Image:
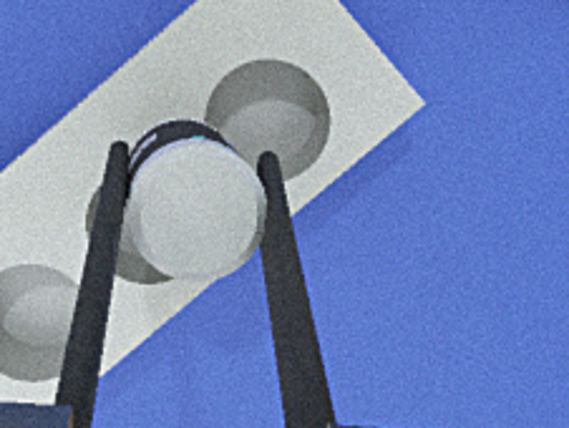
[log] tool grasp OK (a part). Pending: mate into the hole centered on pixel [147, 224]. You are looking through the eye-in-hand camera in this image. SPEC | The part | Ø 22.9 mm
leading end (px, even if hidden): (180, 170)
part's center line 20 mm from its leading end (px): (188, 189)
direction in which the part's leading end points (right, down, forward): [-0.07, -0.09, 0.99]
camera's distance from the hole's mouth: 19.0 cm
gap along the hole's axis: 0.4 cm
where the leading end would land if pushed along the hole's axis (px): (180, 166)
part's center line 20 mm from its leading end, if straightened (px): (180, 191)

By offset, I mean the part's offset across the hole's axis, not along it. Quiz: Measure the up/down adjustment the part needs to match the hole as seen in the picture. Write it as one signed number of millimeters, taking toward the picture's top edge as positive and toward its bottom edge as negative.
-13 mm

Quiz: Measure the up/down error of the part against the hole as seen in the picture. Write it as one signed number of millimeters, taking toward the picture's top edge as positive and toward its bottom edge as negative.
+13 mm

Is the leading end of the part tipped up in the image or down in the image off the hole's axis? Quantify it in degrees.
down, 1 degree

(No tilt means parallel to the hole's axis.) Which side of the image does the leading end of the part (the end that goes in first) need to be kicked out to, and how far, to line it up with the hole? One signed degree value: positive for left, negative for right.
-4°

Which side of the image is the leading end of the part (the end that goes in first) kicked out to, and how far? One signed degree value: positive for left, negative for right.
4°
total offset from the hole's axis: 1.5 cm
